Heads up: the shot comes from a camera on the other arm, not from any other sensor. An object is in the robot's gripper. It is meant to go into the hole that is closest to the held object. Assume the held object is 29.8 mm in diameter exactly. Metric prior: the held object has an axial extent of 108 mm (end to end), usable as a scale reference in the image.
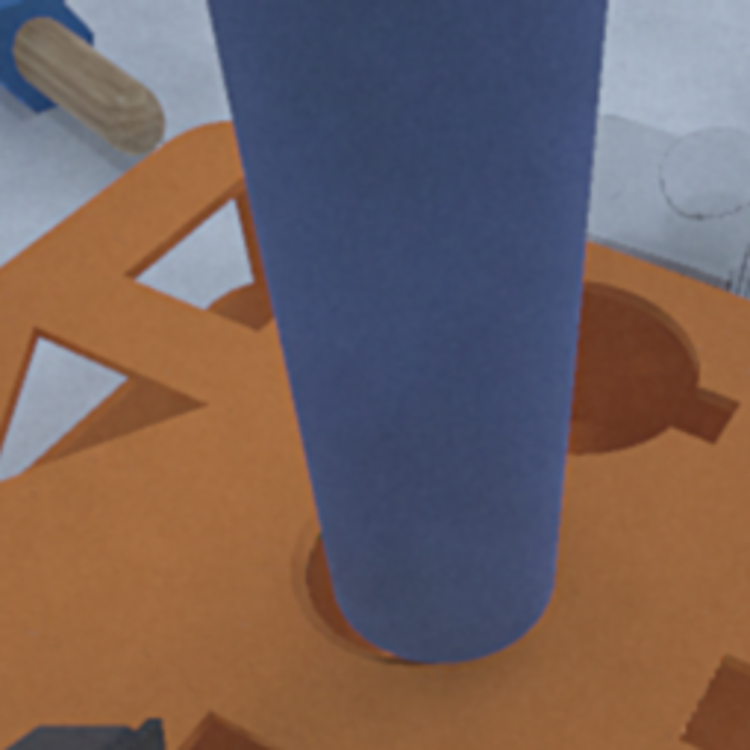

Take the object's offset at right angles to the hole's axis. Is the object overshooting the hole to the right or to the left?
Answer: right
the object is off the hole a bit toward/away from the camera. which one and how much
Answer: toward, 3.5 mm
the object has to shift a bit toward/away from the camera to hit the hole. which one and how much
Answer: away, 3.5 mm
